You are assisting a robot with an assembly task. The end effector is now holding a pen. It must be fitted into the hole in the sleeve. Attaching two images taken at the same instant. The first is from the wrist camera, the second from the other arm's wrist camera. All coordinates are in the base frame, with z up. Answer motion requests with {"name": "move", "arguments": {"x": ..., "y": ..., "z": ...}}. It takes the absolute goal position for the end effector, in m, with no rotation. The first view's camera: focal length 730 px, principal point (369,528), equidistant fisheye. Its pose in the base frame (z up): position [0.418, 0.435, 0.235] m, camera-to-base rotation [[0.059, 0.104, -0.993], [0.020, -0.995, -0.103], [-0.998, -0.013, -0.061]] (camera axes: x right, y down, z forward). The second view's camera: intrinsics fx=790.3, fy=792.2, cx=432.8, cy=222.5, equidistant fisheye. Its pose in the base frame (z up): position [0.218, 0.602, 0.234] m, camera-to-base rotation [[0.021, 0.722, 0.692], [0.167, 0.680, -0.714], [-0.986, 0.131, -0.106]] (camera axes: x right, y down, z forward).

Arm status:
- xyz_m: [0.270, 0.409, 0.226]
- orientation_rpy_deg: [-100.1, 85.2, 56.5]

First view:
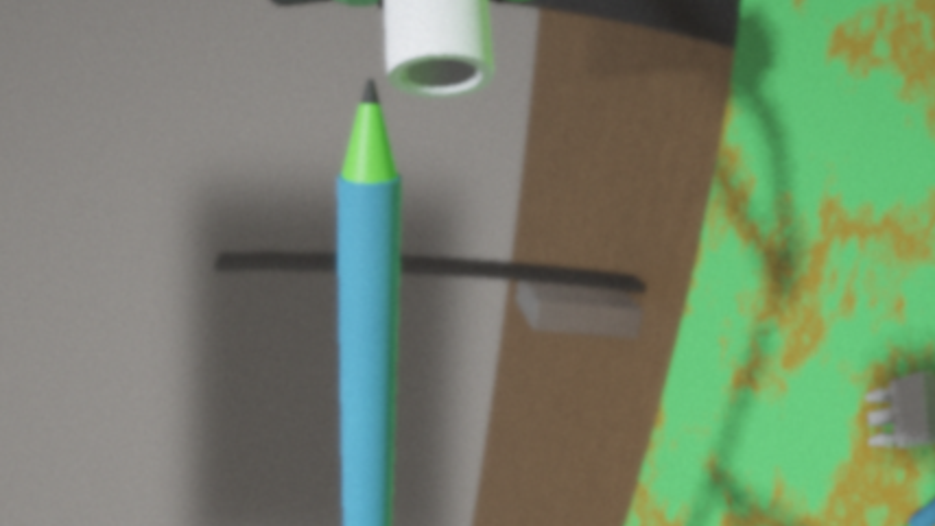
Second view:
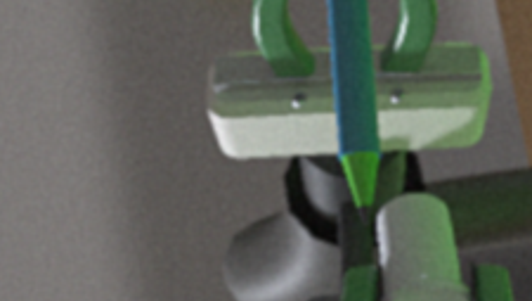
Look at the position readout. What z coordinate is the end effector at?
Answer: 0.226 m
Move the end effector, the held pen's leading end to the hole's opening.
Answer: {"name": "move", "arguments": {"x": 0.269, "y": 0.411, "z": 0.217}}
